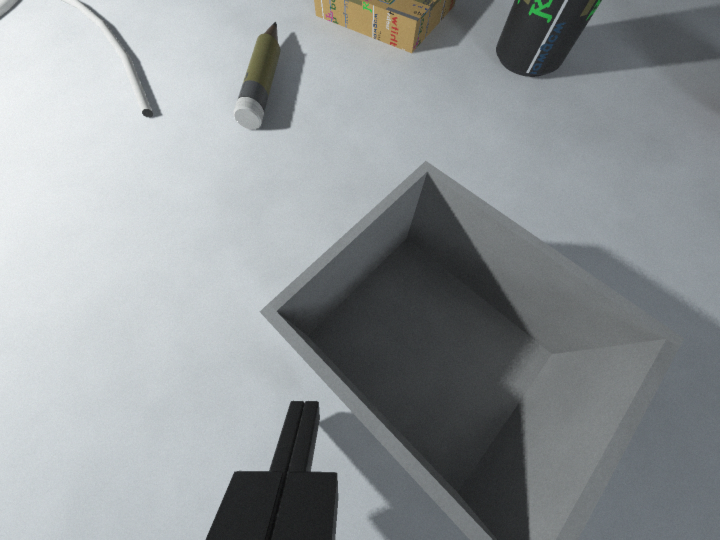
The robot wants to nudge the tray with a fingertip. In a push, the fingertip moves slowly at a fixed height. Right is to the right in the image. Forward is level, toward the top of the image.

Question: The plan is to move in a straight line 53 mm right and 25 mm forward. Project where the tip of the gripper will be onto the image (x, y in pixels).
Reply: (419, 350)

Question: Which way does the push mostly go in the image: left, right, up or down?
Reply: right

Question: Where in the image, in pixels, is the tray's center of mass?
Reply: (438, 339)

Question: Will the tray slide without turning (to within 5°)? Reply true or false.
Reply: true

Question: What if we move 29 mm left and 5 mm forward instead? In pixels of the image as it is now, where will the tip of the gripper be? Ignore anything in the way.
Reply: (244, 395)

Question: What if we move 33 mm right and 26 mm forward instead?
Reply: (376, 349)
